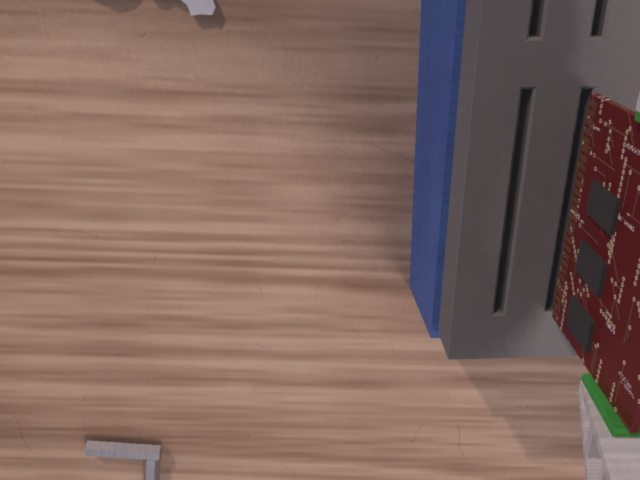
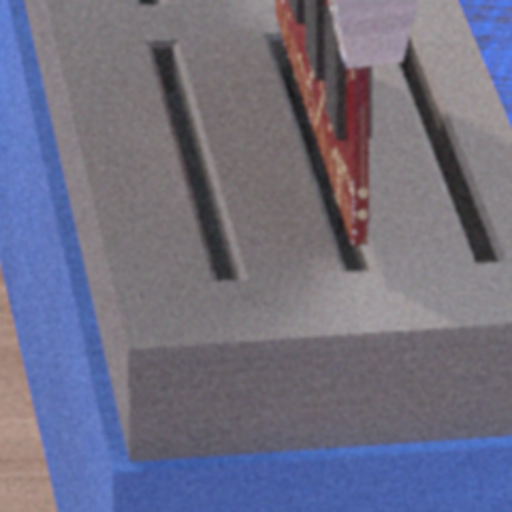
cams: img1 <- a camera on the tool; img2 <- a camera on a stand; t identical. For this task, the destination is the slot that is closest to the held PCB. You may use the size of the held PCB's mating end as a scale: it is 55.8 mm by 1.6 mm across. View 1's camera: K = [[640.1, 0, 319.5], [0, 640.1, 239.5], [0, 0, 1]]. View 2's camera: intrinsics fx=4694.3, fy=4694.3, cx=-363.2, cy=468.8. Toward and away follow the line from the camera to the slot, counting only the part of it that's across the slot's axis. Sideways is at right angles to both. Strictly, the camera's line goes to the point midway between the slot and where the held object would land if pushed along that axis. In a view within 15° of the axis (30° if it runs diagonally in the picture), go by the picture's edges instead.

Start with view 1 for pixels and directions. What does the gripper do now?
It's lined up and straight, so push it straight in.
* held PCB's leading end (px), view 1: (572, 213)
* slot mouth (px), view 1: (568, 209)
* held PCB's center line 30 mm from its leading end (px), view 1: (633, 274)
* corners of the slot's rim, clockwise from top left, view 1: (583, 89), (593, 89), (555, 312), (545, 312)
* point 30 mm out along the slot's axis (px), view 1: (628, 268)
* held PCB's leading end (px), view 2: (319, 125)
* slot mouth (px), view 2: (317, 146)
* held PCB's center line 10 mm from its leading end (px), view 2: (319, 41)
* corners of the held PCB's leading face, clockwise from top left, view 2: (276, 19), (290, 18), (367, 242), (351, 243)
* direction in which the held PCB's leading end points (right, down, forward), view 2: [0.08, 0.86, 0.50]
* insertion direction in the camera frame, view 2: [0.06, 0.86, 0.50]
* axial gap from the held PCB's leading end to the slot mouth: 2 mm
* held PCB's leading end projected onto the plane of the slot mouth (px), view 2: (319, 145)
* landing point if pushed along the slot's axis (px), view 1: (568, 209)
